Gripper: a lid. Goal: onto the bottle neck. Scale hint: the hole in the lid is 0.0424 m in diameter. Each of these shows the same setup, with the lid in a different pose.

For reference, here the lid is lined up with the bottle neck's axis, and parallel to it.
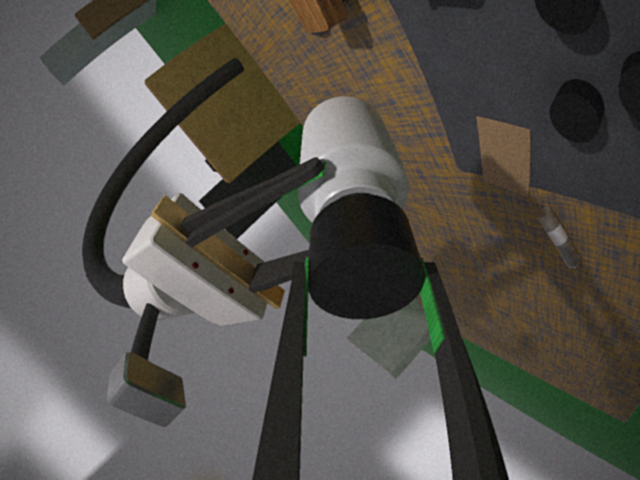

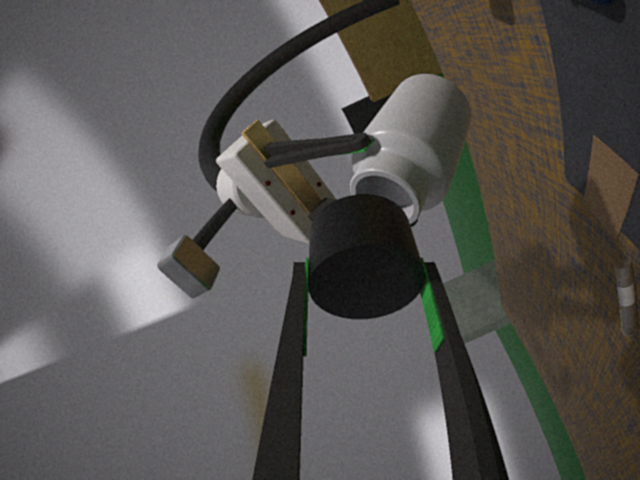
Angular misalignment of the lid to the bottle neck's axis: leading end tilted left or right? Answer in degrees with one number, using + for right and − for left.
-25
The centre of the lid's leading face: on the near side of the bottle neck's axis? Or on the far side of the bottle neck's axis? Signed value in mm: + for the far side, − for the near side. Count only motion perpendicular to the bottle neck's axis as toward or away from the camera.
-8.3
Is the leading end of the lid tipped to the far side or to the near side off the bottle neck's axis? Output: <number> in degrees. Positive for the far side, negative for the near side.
22
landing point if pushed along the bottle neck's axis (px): (386, 190)
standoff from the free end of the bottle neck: 32.1 mm
